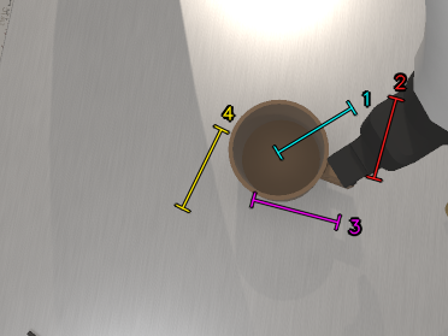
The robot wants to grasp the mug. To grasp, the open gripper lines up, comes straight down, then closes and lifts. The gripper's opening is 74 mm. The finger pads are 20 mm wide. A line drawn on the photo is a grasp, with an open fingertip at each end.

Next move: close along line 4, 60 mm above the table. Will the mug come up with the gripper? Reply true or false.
false
